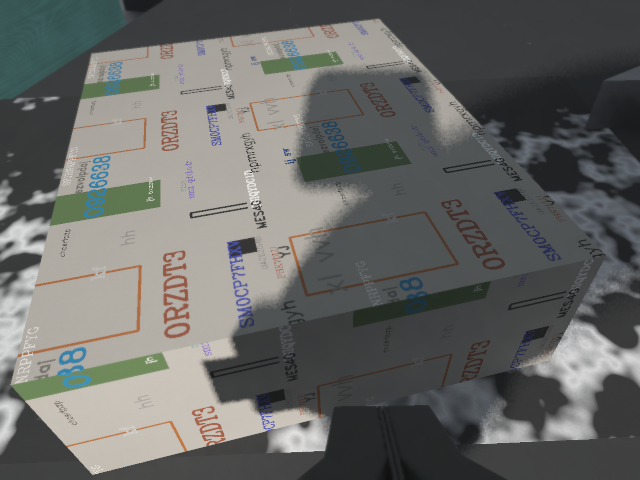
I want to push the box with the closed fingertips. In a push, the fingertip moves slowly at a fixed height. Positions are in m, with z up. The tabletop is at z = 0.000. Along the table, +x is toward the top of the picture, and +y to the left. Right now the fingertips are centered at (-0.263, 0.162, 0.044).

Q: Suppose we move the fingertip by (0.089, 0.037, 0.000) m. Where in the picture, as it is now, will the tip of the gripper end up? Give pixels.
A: (251, 191)

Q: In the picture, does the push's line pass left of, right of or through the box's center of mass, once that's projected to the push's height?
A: Left of it

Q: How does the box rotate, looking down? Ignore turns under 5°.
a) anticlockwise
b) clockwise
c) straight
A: b

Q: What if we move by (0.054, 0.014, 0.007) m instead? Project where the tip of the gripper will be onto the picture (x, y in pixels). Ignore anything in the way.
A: (317, 247)

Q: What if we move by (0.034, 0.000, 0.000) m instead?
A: (369, 318)

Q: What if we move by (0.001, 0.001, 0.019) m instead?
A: (380, 401)

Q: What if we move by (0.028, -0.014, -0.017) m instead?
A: (420, 372)

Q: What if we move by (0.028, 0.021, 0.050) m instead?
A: (267, 178)

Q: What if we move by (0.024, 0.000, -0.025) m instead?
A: (368, 402)
